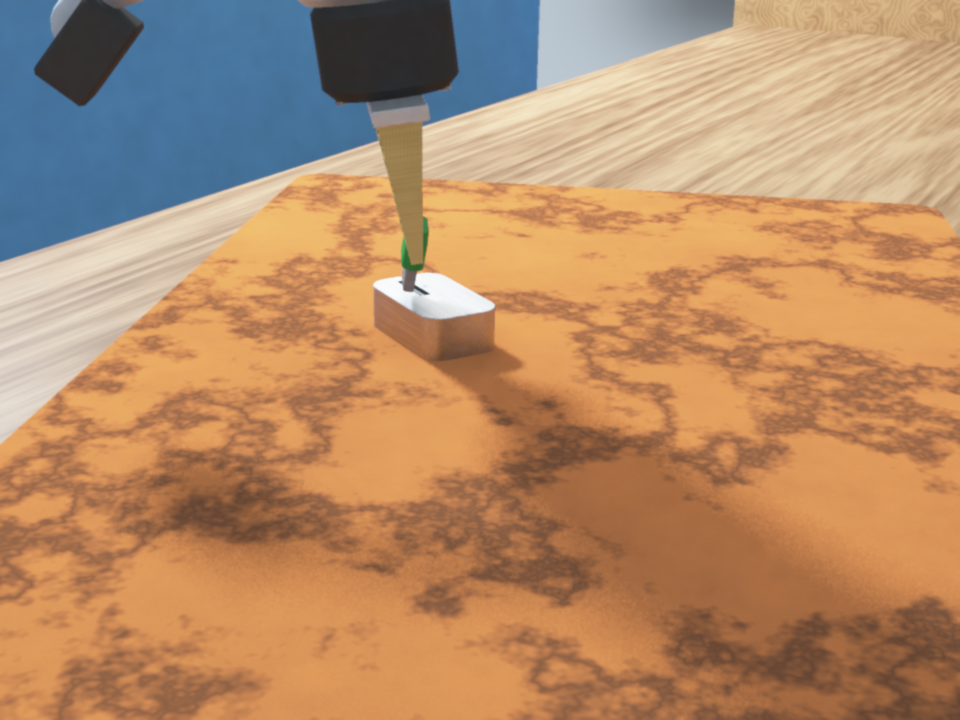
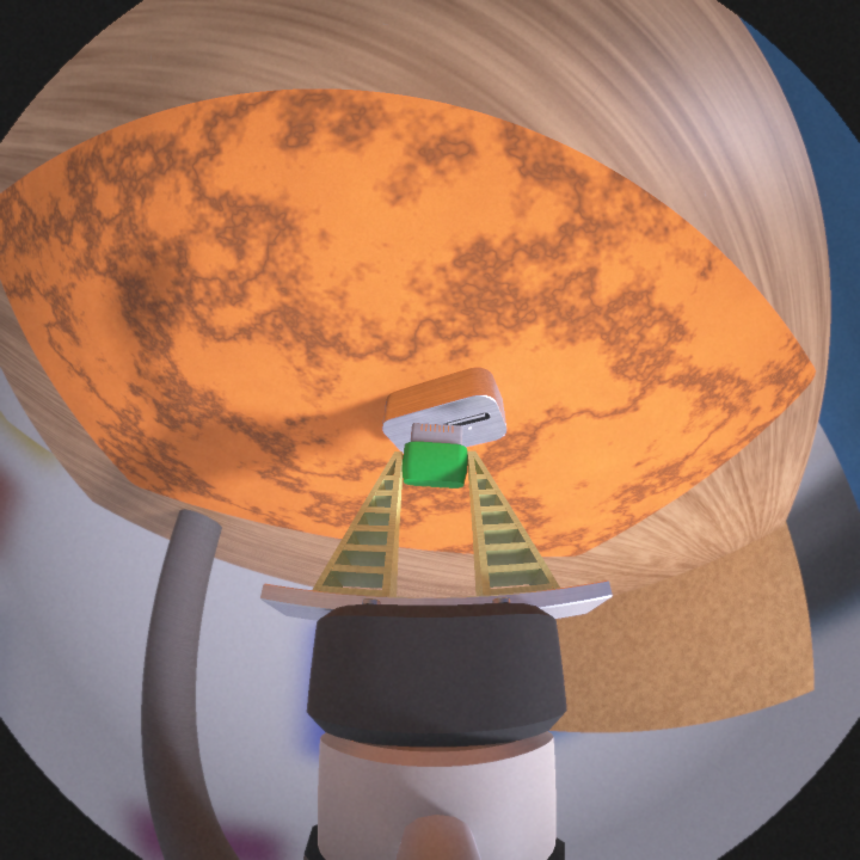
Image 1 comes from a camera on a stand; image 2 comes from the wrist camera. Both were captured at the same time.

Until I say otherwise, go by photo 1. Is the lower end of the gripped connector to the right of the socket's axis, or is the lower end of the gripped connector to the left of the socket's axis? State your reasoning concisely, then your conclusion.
Leading end at [407, 283], socket at [413, 287]
Gap along the axis ≈ 6.7 mm
Pushed straight in, it lands at [407, 297]
Its miss has a component of 6.3 px to the left
Scale that way ≈ 2.28 px/mm
Offset = 6.3 / 2.28 = 2.8 mm
Final answer: left

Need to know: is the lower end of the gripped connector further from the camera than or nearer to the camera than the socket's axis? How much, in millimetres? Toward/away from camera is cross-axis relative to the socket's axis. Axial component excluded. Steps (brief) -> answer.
Photo 1: leading end at [407, 283], socket at [413, 287]
Photo 2: leading end at [437, 426], socket at [466, 421]
Let g be the gap along the axis, d the offset away from photo 1's camera, and s the offset to the right in photo 1
s ≈ -2.8 mm
In photo 1 it looks 2.0 mm out along the axis: 0.95 g + 0.31 d = 2.0
In photo 2 it looks -13.3 mm across the axis (right is positive): 0.98 d - 0.18 s = -13.3
Solving: g = 6.7 mm, d = -14.1 mm
Final answer: nearer, 14.1 mm

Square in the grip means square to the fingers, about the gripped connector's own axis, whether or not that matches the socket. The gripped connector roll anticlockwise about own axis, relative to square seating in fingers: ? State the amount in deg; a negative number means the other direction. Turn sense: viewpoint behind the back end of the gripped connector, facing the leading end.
-2

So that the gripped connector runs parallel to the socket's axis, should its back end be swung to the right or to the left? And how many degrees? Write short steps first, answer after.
Leading end at [407, 283]
10 mm back along its center line: [411, 261]
If it were straight, that would be at [407, 261]
The difference has a component of 3.9 px to the right
At about 2.33 px/mm, that's 3.9 / 2.33 = 1.7 mm
Its back end leans asin(1.7 / 10) = 10° that way, so its leading end points to the left
Final answer: left, 10°

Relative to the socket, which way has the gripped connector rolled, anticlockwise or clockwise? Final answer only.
clockwise

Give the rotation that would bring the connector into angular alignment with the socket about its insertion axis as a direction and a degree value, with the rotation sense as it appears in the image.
anticlockwise 26 deg
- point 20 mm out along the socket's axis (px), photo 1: [413, 244]
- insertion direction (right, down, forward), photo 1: [-0.02, 0.93, 0.35]
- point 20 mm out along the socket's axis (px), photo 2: [467, 456]
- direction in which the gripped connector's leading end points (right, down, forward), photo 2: [0.07, -0.88, 0.47]
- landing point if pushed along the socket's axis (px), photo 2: [437, 415]

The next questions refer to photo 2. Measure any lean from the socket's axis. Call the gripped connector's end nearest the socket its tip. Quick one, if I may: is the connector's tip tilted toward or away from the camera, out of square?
Toward

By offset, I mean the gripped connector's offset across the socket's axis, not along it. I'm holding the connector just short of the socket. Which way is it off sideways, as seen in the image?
Left.

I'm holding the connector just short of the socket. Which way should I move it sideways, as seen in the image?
Right.
